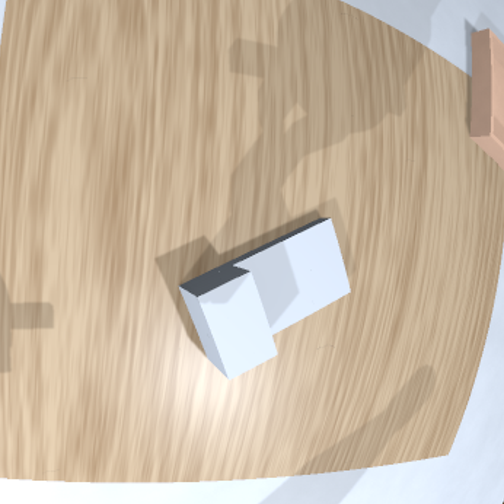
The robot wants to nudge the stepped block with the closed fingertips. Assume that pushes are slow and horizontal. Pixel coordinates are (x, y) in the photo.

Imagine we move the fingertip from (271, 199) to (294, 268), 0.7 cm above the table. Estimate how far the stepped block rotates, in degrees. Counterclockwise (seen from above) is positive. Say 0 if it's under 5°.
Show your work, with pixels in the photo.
In the photo, it goes mostly down.
The center of mass is at (257, 300). Projected to the push's height, it's at (253, 298).
The push's line passes right of the center of mass.
Pushing down, right of the center of mass, turns it clockwise.
Answer: -28
